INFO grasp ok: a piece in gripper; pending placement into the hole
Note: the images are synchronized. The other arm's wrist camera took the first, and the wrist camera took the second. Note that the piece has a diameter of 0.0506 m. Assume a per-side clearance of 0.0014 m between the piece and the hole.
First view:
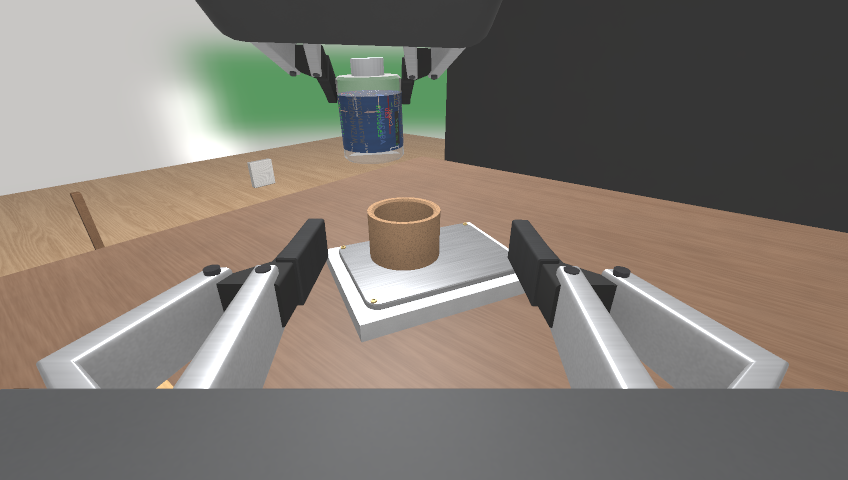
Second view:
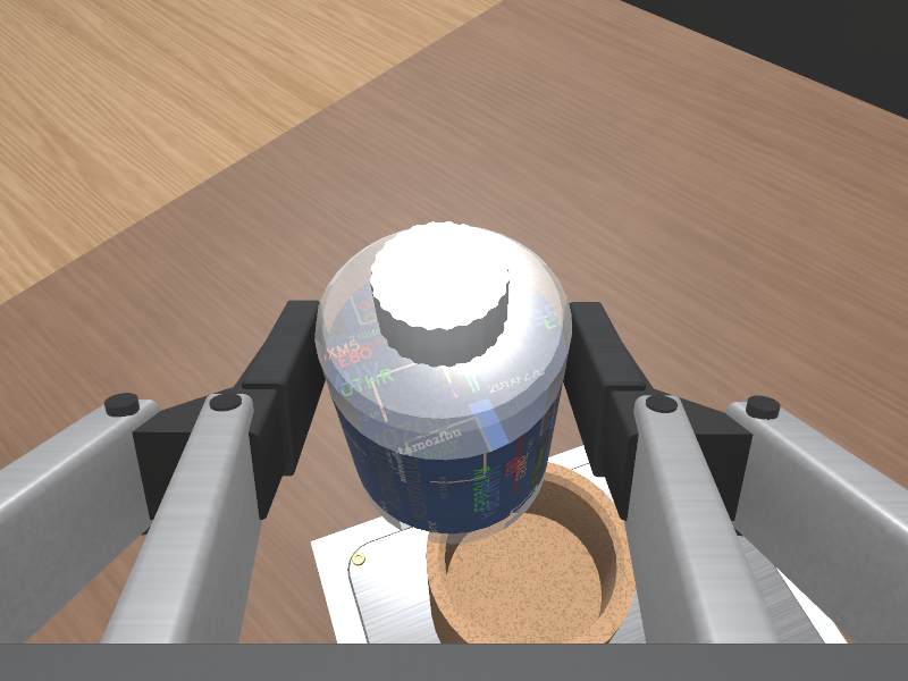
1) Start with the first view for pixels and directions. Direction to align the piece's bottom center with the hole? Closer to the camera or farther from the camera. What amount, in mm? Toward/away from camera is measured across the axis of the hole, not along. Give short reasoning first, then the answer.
The first view: bottom at [374, 156], hole at [403, 209]
The second view: bottom at [452, 453], hole at [530, 554]
Let g be the gap along the axis, d the offset away from the first view's camera, and s the offset to the right in the first view
s ≈ -23.8 mm
In the first view it looks 45.9 mm out along the axis: 0.93 g + 0.36 d + 0.01 s = 45.9
In the second view it looks 19.7 mm out along the axis: 0.35 g + 0.89 d + 0.28 s = 19.7
Solving: g = 45.0 mm, d = 11.9 mm
Answer: 11.9 mm closer
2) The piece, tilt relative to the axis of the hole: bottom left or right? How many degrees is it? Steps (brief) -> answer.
Bottom at [374, 156]
50 mm back along its center line: [369, 94]
If it were straight, that would be at [371, 94]
The difference has a component of 1.5 px left
At about 1.26 px/mm, that's 1.5 / 1.26 = 1.2 mm
Its tail end leans asin(1.2 / 50) = 1° that way, so its bottom points right
Answer: 1 degree right
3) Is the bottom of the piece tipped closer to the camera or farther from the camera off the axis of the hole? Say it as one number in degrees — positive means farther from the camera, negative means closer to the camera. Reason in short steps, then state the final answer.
If it were straight, the piece would be seen about 77° from end-on
It's seen about 75° from end-on
Its tail end leans 77 - 75 = 2° closer to the camera, so its bottom points farther from the camera
Answer: 2
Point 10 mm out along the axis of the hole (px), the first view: [403, 198]
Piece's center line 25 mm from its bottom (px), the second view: [449, 408]
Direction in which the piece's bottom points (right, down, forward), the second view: [0.03, 0.56, 0.83]
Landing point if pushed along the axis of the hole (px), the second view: [453, 519]
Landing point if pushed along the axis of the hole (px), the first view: [377, 205]
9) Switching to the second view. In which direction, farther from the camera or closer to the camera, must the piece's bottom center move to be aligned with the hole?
Closer
